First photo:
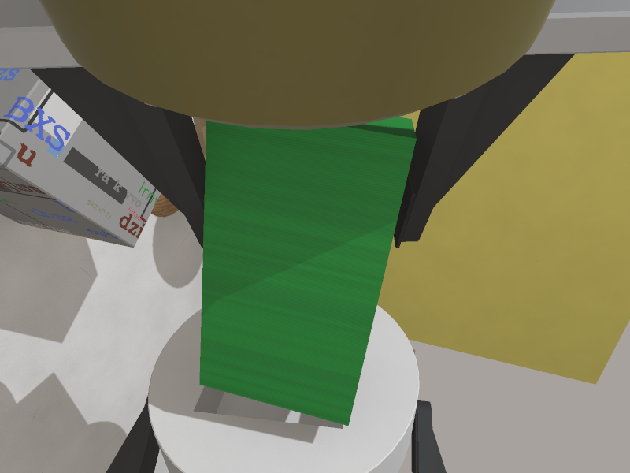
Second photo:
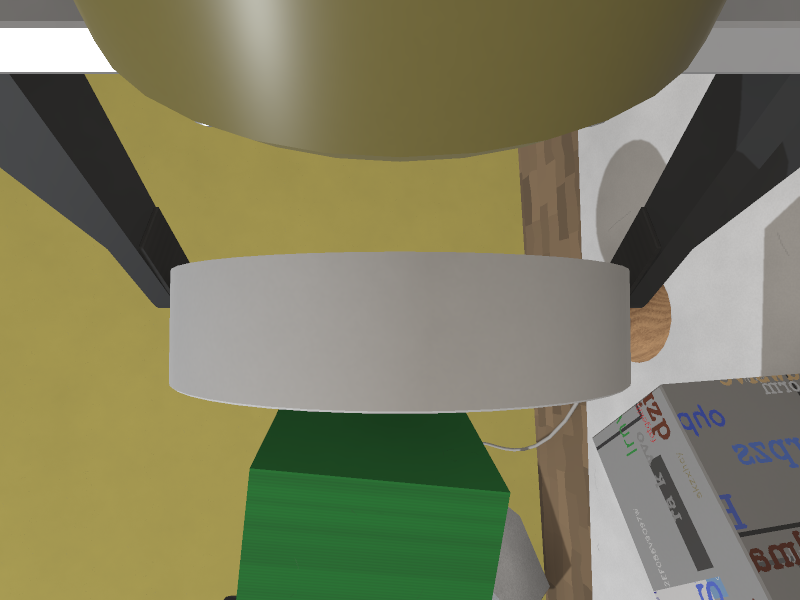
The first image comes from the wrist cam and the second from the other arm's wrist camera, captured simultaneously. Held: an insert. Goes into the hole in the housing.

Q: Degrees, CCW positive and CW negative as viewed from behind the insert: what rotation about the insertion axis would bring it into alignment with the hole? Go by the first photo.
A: 4.6°

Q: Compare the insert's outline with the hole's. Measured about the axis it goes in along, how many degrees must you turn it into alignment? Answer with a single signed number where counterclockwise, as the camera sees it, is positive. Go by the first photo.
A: +4.6 degrees

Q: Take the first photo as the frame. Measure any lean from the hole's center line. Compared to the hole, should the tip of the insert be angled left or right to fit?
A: Right.

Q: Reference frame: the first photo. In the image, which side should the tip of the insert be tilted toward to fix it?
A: Right

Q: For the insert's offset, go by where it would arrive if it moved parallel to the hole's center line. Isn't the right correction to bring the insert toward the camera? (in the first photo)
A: No

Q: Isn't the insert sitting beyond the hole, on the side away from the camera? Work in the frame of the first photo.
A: No

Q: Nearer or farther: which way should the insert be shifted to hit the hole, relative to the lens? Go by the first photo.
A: Farther

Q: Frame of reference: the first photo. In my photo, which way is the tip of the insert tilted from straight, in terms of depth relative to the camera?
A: Toward the camera

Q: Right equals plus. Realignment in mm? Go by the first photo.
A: -3 mm

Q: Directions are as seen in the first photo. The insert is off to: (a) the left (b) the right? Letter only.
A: b

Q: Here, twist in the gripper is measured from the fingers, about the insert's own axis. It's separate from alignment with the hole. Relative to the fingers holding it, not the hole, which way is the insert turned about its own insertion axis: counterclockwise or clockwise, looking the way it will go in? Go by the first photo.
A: Clockwise

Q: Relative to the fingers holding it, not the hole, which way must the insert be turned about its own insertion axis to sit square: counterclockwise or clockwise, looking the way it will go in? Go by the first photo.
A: Counterclockwise

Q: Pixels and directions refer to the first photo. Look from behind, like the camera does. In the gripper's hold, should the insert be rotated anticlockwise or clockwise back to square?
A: It should be rotated anticlockwise by 13.3 degrees.
